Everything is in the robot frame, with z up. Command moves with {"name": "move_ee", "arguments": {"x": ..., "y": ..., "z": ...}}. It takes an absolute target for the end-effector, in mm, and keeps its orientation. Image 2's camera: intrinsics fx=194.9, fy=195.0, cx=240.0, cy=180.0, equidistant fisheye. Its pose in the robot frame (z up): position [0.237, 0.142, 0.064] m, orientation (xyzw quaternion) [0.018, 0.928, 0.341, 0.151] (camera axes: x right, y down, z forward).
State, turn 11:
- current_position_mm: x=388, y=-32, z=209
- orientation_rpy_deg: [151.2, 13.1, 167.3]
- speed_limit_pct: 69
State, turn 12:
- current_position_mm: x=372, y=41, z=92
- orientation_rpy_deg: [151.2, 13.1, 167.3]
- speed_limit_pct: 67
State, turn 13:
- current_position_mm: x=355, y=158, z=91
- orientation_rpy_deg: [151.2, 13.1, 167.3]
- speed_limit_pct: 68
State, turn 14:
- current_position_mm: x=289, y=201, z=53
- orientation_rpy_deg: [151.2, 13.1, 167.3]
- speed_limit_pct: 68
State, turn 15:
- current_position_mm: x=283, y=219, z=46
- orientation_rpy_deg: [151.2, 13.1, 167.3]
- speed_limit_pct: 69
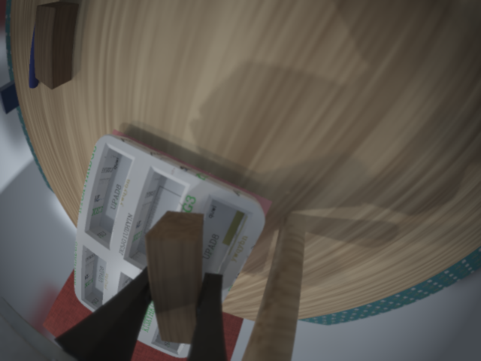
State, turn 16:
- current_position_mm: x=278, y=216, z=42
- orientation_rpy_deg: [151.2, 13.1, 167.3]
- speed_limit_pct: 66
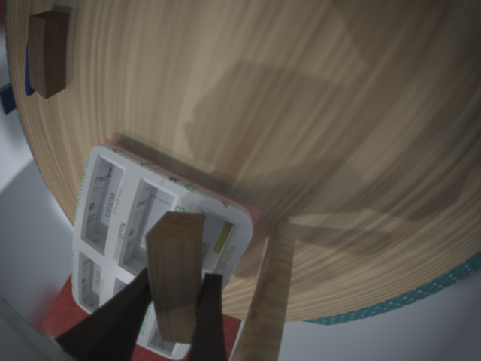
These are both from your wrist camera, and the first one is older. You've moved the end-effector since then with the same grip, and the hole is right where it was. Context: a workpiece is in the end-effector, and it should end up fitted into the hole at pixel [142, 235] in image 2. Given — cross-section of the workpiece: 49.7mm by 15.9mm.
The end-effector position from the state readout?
x=278, y=216, z=42

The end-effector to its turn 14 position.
{"name": "move_ee", "arguments": {"x": 289, "y": 201, "z": 53}}

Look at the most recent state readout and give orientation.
[151.2, 13.1, 167.3]
